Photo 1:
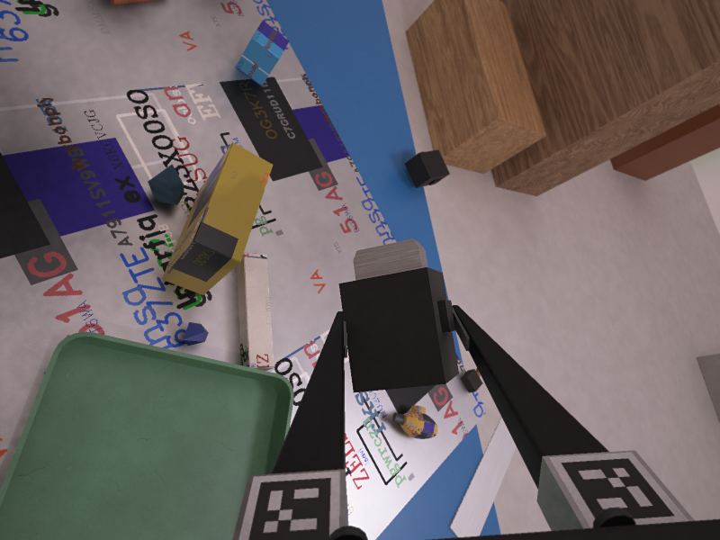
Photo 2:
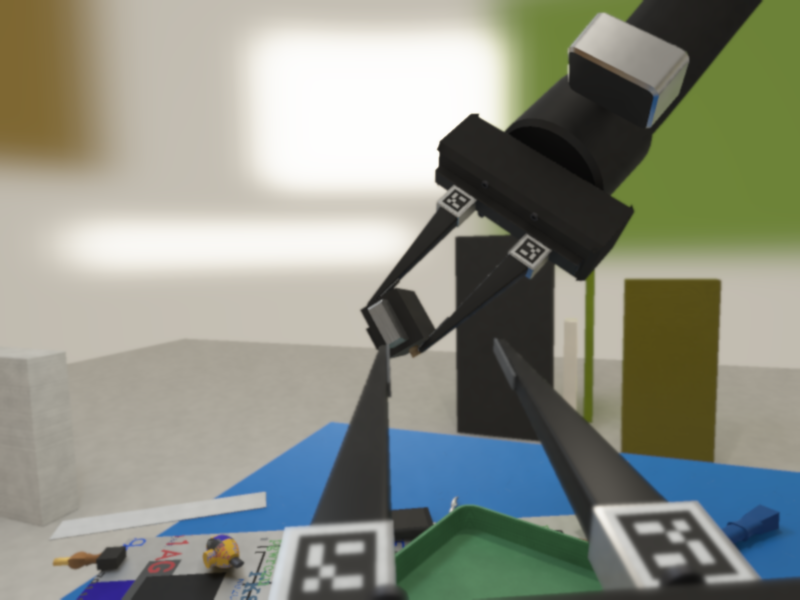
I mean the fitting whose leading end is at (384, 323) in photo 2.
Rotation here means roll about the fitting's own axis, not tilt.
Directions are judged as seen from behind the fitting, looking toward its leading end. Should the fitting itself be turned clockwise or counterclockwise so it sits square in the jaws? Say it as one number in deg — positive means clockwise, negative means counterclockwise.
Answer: 23
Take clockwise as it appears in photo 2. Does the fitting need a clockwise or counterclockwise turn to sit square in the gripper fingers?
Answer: counterclockwise
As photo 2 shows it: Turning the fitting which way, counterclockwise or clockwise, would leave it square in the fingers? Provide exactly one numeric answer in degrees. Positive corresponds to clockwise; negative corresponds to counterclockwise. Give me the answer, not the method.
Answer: -23
